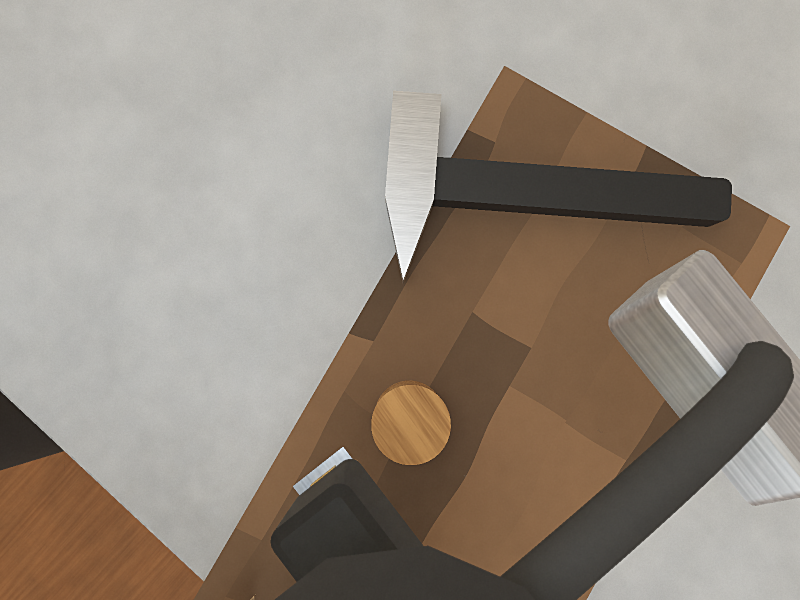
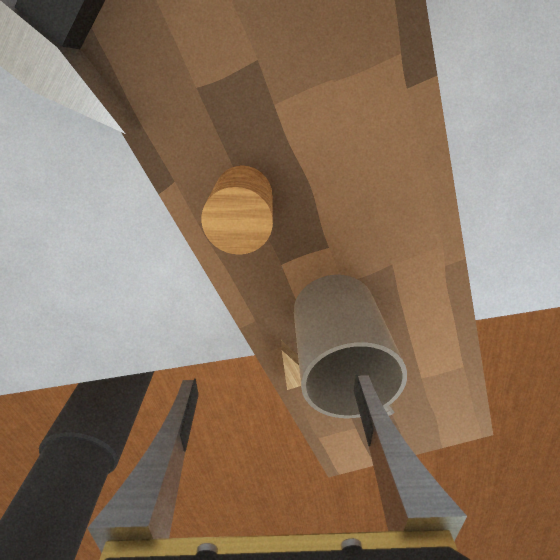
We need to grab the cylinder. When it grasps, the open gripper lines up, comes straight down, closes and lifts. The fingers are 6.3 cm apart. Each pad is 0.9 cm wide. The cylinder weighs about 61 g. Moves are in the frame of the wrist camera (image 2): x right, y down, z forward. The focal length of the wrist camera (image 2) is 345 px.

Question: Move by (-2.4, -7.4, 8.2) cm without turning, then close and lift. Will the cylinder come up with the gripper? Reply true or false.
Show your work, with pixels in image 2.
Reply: Open fingertips: (190, 230) and (289, 228)
Their height above the table: 6.7 cm
Way in: clear.
Between the pads: nothing. They close 0.6 cm short of it.
Answer: false

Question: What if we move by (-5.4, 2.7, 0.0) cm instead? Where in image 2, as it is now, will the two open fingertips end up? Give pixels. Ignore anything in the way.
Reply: (61, 454) and (219, 450)

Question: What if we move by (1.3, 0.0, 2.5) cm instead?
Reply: (236, 370) and (369, 366)

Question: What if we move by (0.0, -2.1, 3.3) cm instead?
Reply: (213, 324) and (340, 321)

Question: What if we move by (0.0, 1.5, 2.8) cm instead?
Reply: (211, 398) and (341, 395)

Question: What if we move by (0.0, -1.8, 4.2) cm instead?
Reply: (216, 326) and (337, 323)

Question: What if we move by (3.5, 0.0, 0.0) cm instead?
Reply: (285, 386) and (441, 382)

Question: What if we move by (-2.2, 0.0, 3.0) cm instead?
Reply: (166, 367) and (296, 364)

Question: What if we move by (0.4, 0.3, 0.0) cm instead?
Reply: (208, 392) and (365, 388)
